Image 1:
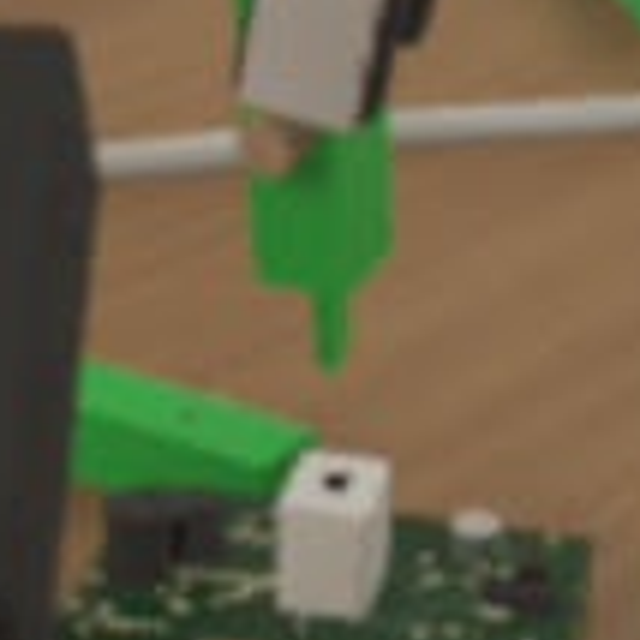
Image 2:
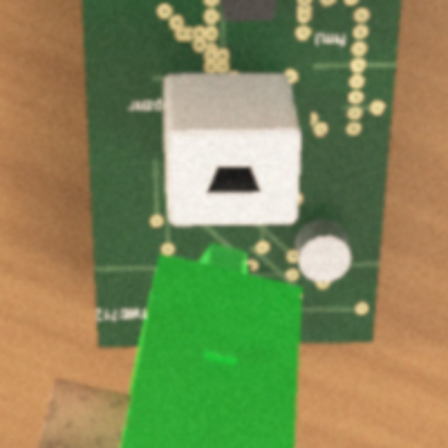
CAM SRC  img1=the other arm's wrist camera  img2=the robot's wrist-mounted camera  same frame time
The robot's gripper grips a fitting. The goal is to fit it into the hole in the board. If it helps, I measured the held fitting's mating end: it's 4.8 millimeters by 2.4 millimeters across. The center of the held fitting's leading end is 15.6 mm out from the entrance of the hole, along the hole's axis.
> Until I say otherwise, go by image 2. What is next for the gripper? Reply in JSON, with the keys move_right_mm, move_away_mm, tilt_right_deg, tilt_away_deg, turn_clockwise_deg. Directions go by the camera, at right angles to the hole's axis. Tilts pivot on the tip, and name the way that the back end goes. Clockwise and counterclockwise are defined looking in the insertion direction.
{"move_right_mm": 1.7, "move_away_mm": 0.6, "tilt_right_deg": 6, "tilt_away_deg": 4, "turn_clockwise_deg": -12}

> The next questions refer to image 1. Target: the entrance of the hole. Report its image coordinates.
(335, 481)

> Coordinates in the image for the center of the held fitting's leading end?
(331, 361)

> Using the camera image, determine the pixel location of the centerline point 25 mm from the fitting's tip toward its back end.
(318, 153)

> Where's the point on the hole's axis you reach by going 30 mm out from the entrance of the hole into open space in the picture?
(341, 231)

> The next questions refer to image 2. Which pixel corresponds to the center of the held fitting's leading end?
(225, 258)

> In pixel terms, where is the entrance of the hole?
(233, 179)

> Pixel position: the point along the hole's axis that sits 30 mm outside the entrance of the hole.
(256, 350)

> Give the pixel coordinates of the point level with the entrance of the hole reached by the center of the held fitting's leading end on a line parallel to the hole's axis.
(216, 176)

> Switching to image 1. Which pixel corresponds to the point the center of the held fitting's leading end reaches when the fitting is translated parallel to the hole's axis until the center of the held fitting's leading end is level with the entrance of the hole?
(328, 489)
